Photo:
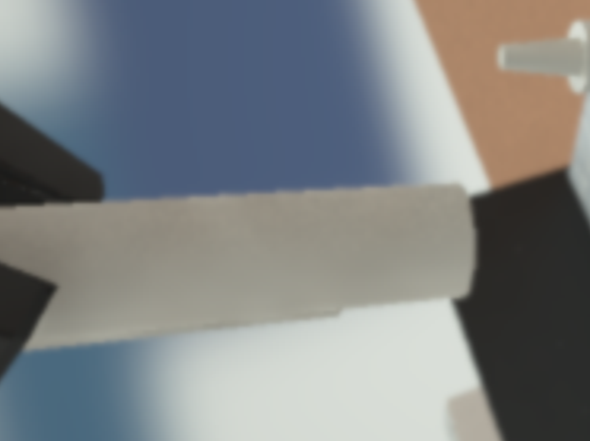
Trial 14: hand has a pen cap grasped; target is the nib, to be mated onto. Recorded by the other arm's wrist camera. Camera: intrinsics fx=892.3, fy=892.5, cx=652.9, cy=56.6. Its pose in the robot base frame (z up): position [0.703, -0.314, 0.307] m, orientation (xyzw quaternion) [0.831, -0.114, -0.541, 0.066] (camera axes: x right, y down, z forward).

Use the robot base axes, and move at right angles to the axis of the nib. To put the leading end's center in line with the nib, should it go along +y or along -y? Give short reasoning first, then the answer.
Move down in the image ≈ -15.6 mm, along [-0.01, -0.97, 0.24]
Move farther from the camera ≈ -9.4 mm, along [-1.00, 0.01, 0.00]
y: -15.6 × -0.97 + -9.4 × 0.01 = 15.0 mm
Final answer: +y

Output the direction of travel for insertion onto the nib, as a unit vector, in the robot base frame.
[0.00, -0.24, -0.97]

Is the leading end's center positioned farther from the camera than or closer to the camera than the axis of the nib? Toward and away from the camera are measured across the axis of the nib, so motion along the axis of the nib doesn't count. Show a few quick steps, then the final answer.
Leading end at [463, 239], nib at [501, 57]
Gap along the axis ≈ 1.6 mm
Pushed straight on, it lands at [481, 237]
Its miss has a component of 24.1 px farther from the camera
Scale that way ≈ 2.55 px/mm
Offset = 24.1 / 2.55 = 9.5 mm
Final answer: farther

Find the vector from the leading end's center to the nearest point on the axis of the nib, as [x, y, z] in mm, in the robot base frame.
[9.6, 15.0, -3.6]

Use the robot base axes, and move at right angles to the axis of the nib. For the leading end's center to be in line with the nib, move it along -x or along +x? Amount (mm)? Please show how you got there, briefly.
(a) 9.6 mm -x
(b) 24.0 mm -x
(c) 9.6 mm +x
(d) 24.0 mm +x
Move down in the image ≈ -15.6 mm, along [-0.01, -0.97, 0.24]
Move farther from the camera ≈ -9.4 mm, along [-1.00, 0.01, 0.00]
x: -15.6 × -0.01 + -9.4 × -1.0 = 9.6 mm
Final answer: c

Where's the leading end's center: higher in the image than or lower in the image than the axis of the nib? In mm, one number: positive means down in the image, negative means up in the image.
15.6

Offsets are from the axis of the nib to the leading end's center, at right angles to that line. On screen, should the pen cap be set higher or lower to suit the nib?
higher
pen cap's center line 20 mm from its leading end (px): [218, 258]
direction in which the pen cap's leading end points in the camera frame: [0.92, 0.00, 0.39]
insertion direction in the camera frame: [0.92, 0.00, 0.39]
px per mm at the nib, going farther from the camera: 3.1
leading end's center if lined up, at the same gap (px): [481, 57]
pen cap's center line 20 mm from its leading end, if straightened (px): [218, 258]
